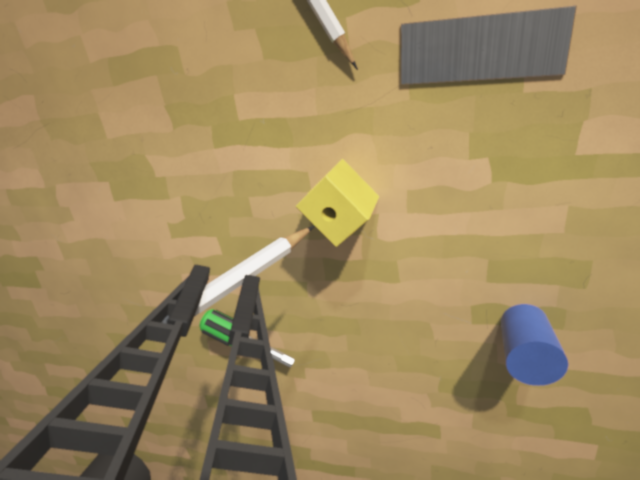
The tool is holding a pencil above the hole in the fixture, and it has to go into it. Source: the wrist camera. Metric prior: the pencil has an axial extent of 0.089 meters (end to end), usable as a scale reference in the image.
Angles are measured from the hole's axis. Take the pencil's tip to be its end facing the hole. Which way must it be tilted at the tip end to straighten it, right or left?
left

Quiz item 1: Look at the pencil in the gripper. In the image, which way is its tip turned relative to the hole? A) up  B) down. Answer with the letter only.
A

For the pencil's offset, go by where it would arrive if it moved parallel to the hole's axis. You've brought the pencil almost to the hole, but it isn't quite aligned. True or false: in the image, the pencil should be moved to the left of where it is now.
False

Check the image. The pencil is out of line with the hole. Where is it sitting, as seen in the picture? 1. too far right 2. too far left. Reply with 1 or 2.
2

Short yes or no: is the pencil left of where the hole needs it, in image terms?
Yes

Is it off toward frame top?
Yes

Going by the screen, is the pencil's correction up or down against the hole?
The correction is down on the screen.

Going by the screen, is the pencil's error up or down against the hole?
The error is up on the screen.
